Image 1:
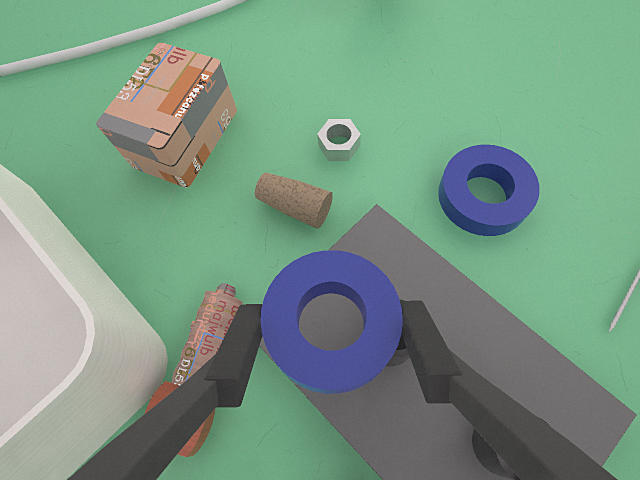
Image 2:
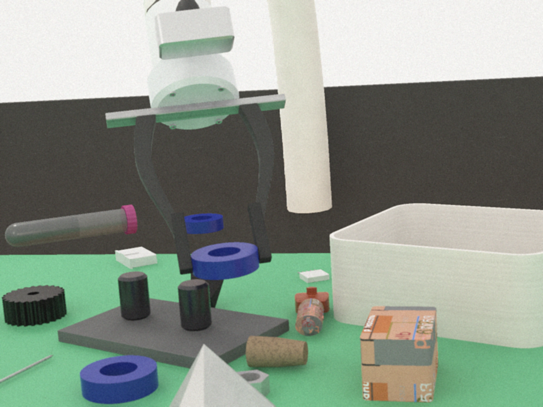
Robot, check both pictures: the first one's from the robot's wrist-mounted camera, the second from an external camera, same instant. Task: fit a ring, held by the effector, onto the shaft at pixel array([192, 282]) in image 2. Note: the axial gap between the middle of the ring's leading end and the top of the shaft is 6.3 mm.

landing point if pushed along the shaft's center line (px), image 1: (331, 328)
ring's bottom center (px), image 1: (331, 324)
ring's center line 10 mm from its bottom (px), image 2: (224, 254)

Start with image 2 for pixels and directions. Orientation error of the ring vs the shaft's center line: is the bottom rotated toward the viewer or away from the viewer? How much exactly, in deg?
away, 2.1 deg

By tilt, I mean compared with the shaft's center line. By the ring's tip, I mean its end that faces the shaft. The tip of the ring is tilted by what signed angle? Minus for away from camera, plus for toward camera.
-2.1°
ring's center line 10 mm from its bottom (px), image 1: (331, 316)

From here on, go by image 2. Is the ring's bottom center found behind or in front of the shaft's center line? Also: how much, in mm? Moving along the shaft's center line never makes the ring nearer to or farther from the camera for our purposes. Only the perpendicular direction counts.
behind, 3 mm

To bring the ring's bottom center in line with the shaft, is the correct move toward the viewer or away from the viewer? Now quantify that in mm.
toward, 3 mm
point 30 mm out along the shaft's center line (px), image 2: (189, 237)
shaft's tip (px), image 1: (396, 325)

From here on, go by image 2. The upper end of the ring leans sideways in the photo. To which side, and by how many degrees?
Left, 2.2°

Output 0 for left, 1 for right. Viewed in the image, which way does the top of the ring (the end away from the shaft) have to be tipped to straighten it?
1
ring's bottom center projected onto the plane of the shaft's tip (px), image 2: (226, 278)
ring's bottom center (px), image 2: (226, 269)
